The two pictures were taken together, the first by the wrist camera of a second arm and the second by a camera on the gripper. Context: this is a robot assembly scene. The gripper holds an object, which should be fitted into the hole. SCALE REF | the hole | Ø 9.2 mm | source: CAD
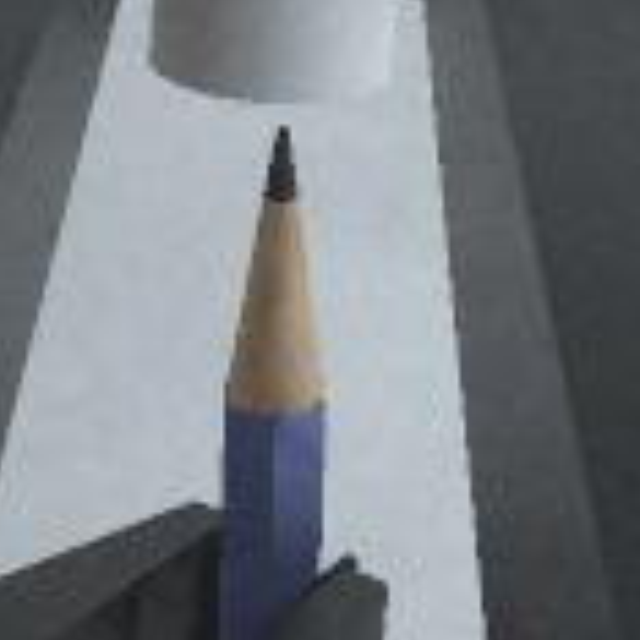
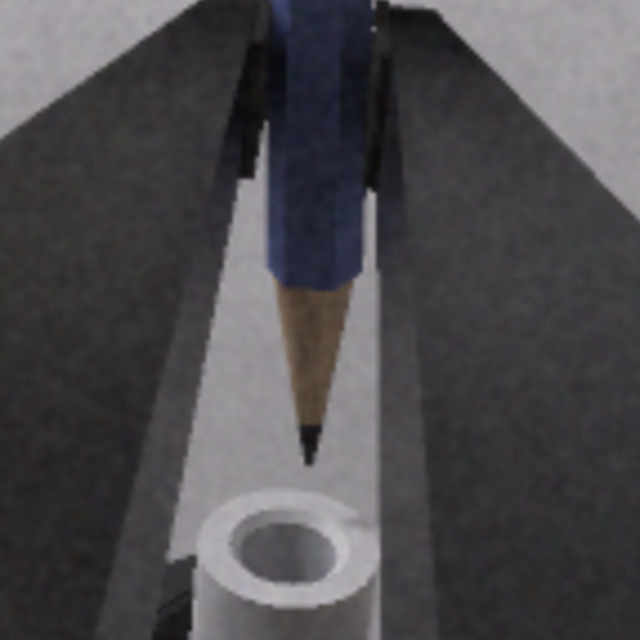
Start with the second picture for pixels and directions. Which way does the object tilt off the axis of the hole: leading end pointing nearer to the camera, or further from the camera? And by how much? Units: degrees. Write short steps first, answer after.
If it were straight, the object would be seen about 55° from end-on
It's seen about 54° from end-on
Its back end leans 55 - 54 = 1° nearer to the camera, so its leading end points further from the camera
Answer: further, 1°
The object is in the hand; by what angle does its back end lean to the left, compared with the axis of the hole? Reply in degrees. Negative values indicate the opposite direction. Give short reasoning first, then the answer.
Leading end at (309, 464)
30 mm back along its center line: (316, 175)
If it were straight, that would be at (339, 175)
The difference has a component of 22.7 px to the left
At about 11.48 px/mm, that's 22.7 / 11.48 = 2.0 mm
Its back end leans asin(2.0 / 30) = 4° that way, so its leading end points to the right
Answer: +4
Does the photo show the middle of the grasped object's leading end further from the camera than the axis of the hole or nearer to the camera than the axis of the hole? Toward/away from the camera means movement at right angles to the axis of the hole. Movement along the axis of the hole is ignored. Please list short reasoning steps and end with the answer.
The second picture: leading end at (309, 464), hole at (289, 545)
The first picture: leading end at (282, 128), hole at (269, 64)
Let g be the gap along the axis, d the offset away from the second picture's camera, and s the offset to the right in the second picture
s ≈ 1.1 mm
In the second picture it looks 7.5 mm out along the axis: 0.79 g + 0.61 d = 7.5
In the first picture it looks 4.6 mm out along the axis: 0.95 g - 0.26 d - 0.17 s = 4.6
Solving: g = 6.2 mm, d = 4.3 mm
Answer: further
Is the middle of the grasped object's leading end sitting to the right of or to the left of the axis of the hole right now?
right
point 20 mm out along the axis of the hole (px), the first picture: (249, 325)
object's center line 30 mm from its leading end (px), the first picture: (271, 505)
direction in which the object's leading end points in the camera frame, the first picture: [0.04, -0.98, -0.17]
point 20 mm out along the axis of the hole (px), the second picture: (307, 359)
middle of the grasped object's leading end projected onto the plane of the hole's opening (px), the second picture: (303, 518)
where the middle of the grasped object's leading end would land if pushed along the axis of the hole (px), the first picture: (289, 48)
